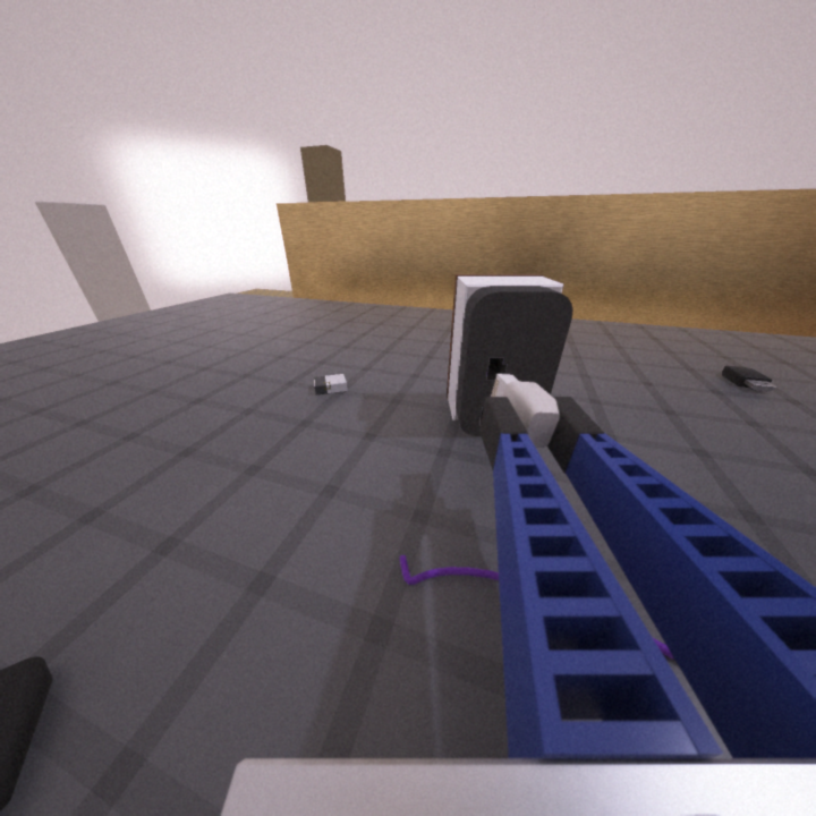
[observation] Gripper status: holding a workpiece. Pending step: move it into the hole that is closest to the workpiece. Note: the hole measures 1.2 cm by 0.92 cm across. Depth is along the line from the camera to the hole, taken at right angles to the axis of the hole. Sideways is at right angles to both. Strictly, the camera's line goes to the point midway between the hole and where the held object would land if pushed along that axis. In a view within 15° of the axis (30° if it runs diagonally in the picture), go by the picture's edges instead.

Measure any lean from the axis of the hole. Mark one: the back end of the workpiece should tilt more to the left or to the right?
left

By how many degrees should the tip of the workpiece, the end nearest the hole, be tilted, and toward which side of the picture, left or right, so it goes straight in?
7° to the right

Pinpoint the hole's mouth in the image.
(494, 369)

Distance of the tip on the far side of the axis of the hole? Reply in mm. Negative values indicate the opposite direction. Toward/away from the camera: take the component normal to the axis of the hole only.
-7.3

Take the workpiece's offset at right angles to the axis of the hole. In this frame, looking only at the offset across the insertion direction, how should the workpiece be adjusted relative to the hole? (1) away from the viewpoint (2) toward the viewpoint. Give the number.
1

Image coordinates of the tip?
(500, 386)

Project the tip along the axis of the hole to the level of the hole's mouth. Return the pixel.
(485, 360)

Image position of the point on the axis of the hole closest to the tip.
(512, 397)

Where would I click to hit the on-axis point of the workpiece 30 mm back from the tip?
(535, 424)

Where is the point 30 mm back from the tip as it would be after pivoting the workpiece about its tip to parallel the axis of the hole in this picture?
(524, 427)

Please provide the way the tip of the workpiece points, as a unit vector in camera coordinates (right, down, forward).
[-0.11, -0.48, 0.87]
